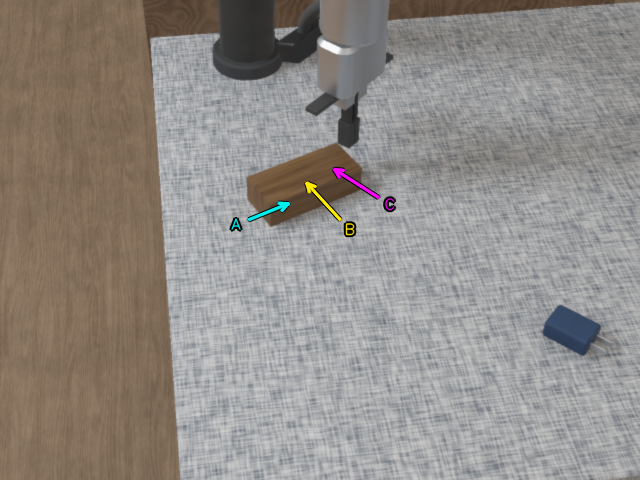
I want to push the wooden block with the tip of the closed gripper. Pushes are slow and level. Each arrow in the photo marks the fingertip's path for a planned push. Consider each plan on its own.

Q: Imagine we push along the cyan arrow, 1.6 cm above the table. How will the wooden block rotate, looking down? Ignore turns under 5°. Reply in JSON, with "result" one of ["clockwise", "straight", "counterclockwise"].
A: {"result": "counterclockwise"}

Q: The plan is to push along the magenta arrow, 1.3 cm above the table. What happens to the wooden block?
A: It slides, and turns counterclockwise by about 30° (seen from above).
